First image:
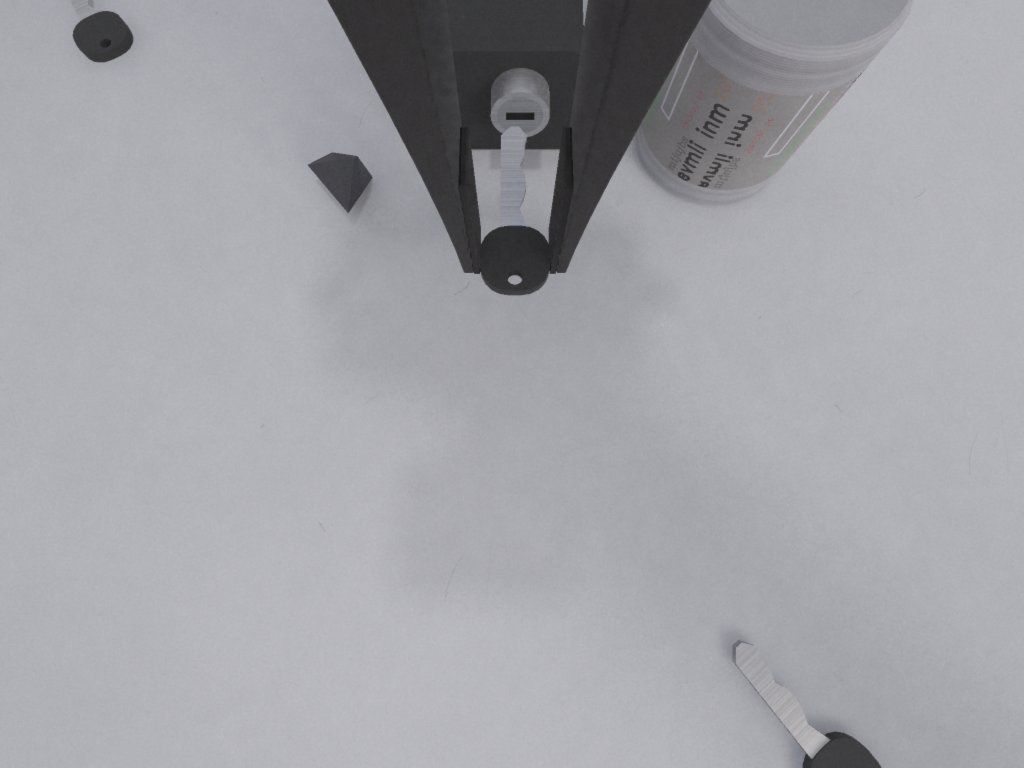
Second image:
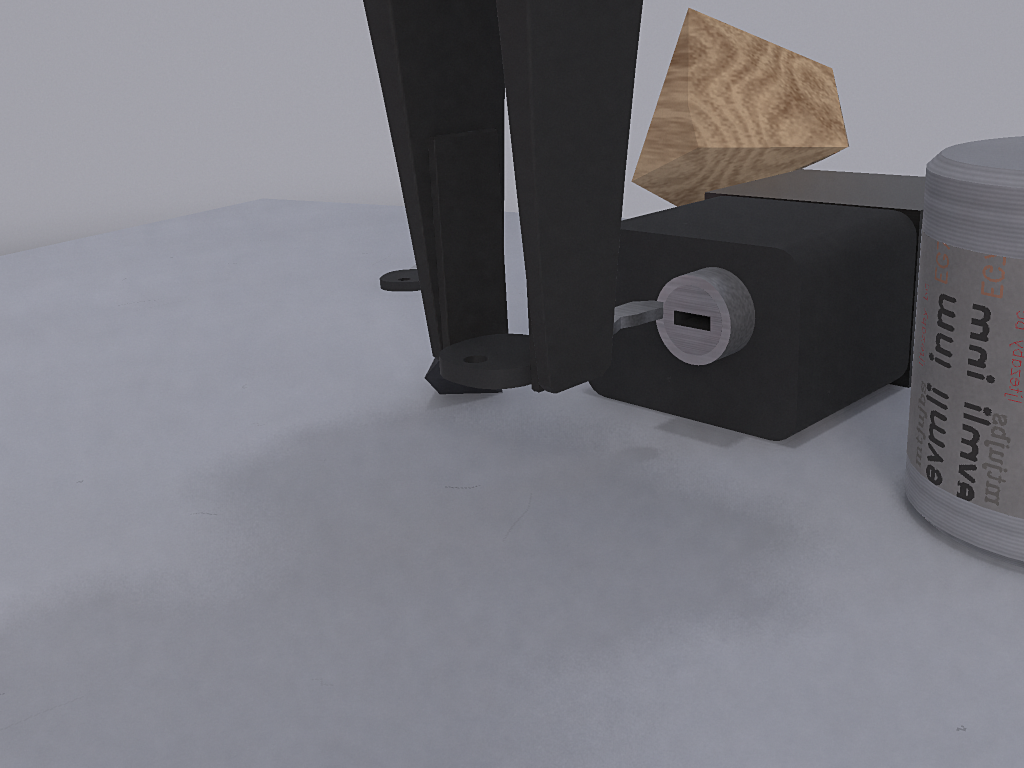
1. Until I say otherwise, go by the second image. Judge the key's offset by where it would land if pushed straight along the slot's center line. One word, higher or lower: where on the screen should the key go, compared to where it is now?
lower
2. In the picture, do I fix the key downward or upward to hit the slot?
Fix it downward in the picture.
